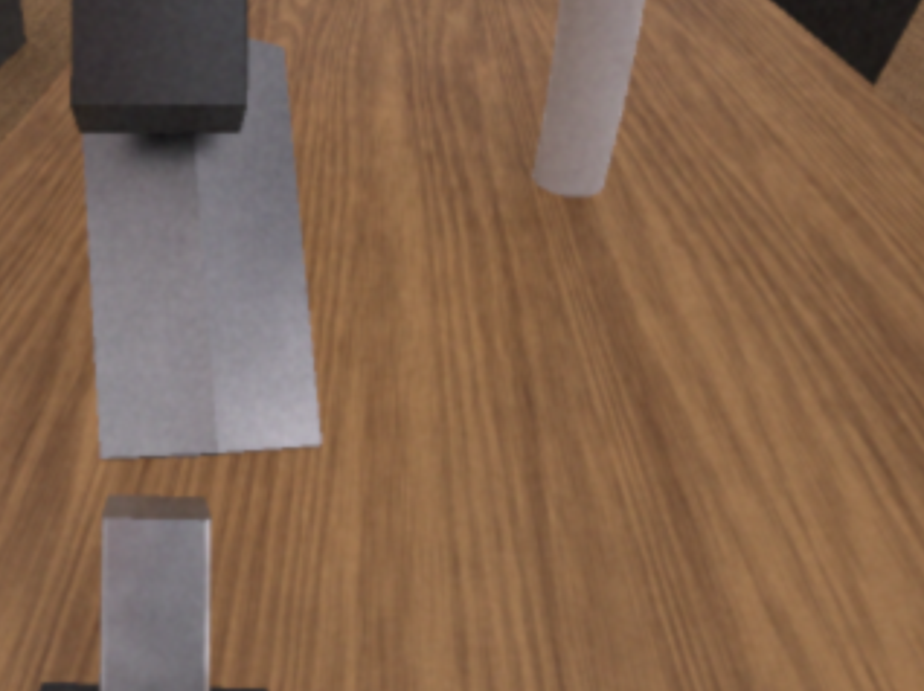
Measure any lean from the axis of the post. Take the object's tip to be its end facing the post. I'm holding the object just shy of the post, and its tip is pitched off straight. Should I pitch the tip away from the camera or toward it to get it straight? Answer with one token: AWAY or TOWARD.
AWAY

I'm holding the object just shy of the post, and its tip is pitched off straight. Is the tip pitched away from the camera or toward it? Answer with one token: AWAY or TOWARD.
TOWARD

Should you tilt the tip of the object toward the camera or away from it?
away

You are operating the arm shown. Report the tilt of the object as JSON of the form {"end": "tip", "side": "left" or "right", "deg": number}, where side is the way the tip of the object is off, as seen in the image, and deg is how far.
{"end": "tip", "side": "right", "deg": 5}

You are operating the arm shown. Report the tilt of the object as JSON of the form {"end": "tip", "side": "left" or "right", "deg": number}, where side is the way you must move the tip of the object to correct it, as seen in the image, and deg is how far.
{"end": "tip", "side": "left", "deg": 5}

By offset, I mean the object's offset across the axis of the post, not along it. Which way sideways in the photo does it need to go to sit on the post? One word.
left

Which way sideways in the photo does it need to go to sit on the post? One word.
left
